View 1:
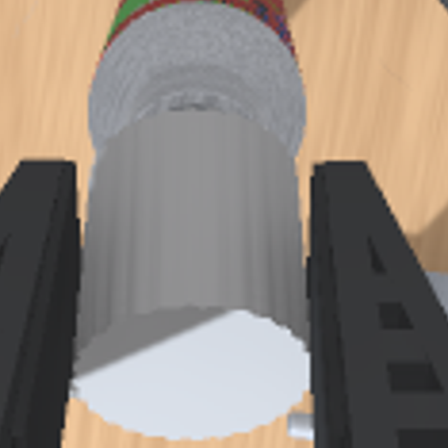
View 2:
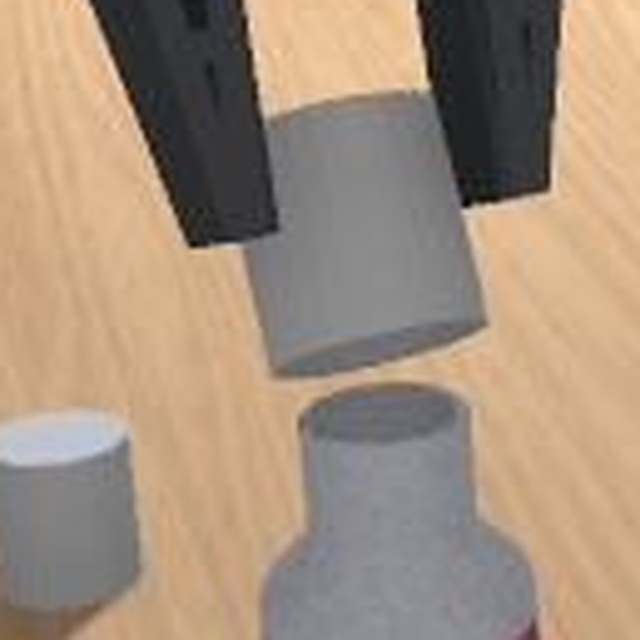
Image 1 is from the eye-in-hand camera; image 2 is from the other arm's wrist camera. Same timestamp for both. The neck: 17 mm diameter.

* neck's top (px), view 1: (194, 164)
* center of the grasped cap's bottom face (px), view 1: (193, 180)
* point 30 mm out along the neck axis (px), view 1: (189, 280)
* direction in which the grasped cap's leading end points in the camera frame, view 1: [-0.05, -0.63, 0.78]
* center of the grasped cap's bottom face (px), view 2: (381, 349)
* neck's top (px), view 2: (383, 412)
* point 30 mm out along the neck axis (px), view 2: (361, 120)
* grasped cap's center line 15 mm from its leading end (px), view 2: (345, 202)
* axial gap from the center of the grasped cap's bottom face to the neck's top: 0.68 cm
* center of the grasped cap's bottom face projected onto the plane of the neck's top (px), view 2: (386, 414)
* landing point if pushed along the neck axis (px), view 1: (194, 158)
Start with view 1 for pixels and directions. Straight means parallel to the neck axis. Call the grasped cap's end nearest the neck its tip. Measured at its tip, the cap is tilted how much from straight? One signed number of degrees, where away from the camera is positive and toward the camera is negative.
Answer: -30°
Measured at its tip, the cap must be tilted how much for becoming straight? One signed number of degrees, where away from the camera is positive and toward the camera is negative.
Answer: +30°
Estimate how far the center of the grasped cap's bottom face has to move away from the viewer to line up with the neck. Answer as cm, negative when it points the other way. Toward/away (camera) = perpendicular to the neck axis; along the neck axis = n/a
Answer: 0.07
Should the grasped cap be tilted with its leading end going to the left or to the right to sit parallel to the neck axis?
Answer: right
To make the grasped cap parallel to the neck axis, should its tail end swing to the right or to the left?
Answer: left
